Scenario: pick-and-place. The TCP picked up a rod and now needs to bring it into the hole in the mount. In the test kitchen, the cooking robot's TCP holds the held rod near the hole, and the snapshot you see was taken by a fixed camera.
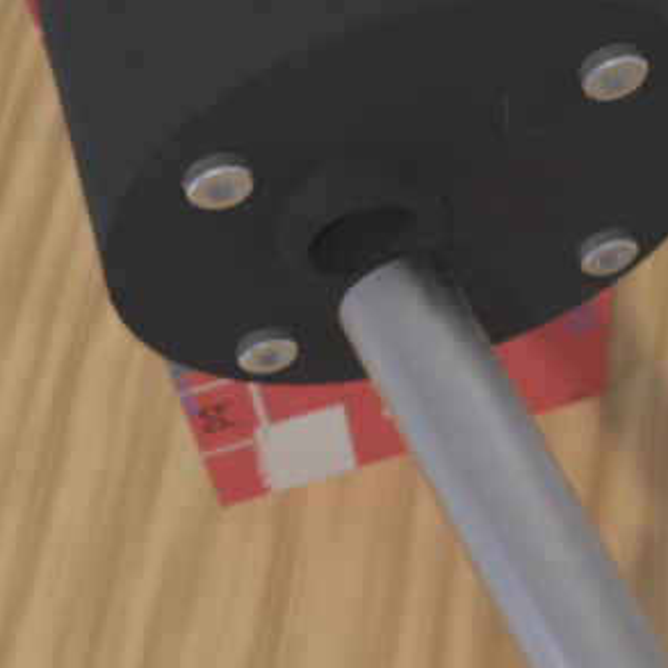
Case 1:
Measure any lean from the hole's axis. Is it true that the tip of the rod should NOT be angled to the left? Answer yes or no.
yes

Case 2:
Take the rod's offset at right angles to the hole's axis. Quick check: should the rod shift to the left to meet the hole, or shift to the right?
It should shift to the left.

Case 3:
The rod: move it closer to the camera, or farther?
Closer

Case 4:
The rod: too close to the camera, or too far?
Too far
